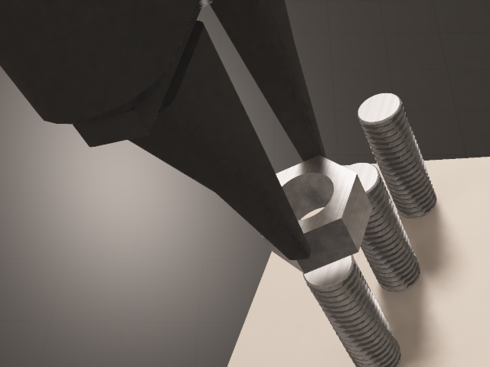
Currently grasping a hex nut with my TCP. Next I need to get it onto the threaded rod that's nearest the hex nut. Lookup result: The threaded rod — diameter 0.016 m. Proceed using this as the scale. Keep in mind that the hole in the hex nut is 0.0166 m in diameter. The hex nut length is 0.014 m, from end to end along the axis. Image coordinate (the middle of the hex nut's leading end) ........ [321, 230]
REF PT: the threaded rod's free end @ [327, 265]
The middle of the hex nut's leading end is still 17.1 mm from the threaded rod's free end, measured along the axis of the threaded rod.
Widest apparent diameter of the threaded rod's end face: 51 px
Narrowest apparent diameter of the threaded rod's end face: 37 px
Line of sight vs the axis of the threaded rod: 43.6°
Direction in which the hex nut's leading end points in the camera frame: [0.41, 0.68, 0.61]
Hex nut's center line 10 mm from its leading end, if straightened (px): [308, 205]
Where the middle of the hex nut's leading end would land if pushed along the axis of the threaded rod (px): [342, 268]

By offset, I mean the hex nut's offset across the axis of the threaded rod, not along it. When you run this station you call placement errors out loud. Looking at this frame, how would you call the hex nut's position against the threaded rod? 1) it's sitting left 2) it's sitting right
2

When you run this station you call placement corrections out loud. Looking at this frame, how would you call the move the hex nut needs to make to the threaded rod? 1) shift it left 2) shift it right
1

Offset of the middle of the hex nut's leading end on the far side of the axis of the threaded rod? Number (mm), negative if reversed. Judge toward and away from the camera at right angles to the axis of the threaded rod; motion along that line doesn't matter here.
-3.8
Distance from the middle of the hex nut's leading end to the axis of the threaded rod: 5.0 mm
